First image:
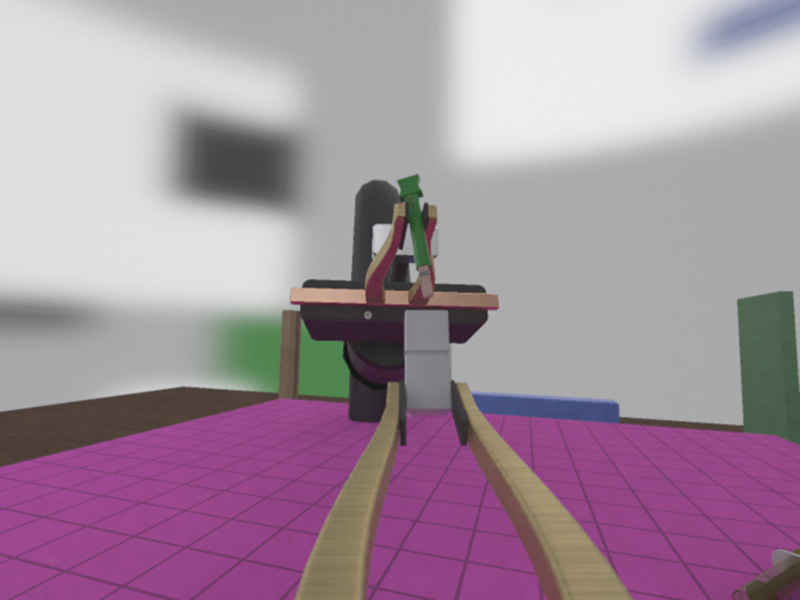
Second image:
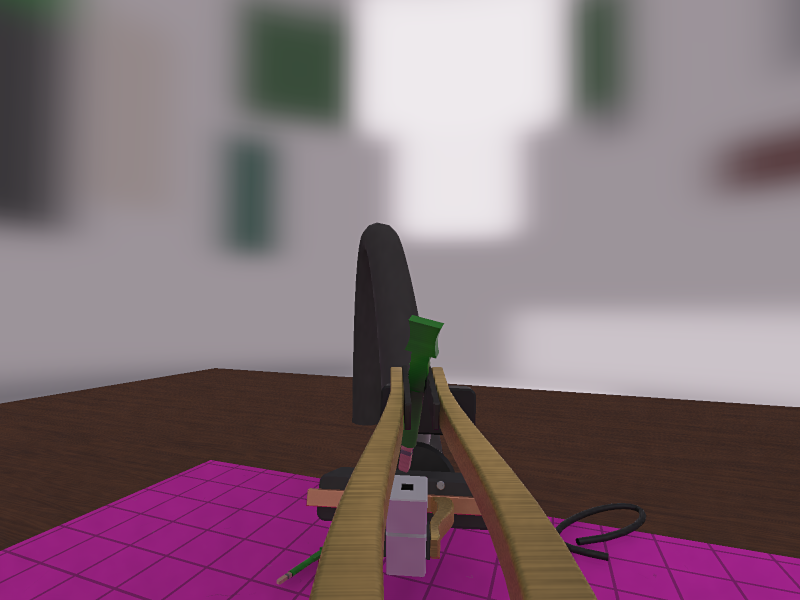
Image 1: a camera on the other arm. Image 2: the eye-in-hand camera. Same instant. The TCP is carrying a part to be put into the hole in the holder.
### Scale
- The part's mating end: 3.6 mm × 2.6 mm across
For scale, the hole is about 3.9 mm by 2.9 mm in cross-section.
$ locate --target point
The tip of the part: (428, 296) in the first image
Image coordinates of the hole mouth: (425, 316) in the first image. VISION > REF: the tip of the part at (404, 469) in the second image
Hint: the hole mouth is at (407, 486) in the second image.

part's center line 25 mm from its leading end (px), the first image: (419, 241)
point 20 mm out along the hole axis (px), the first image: (424, 262)
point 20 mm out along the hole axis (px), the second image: (408, 436)
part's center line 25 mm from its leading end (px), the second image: (412, 413)
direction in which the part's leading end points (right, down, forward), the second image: [-0.10, 0.90, 0.43]
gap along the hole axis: 7.1 mm
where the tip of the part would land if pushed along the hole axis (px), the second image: (403, 487)
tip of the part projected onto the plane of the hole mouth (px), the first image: (429, 316)
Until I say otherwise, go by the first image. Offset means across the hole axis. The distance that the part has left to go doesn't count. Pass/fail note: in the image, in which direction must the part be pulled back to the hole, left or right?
Left
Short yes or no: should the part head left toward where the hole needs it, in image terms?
Yes
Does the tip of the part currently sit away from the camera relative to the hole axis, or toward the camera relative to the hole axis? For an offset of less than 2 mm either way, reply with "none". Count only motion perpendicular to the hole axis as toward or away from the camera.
none
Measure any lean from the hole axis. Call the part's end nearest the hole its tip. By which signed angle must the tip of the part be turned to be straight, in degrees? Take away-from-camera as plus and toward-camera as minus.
+11°
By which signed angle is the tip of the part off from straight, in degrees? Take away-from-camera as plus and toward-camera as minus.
-11°
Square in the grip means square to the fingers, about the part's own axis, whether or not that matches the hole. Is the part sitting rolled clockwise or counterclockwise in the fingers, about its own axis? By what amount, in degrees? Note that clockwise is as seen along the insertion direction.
Can't tell exactly from this view: somewhere between 33 deg clockwise and 1 deg counterclockwise. A closer look or another angle would help.
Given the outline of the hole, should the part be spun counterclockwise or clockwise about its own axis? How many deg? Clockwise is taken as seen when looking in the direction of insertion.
Hard to tell from this view: somewhere between 6 deg clockwise and 28 deg counterclockwise. I'd look again from closer, or from another side.
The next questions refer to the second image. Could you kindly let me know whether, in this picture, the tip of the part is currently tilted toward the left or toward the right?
The tip is tilted toward the left.
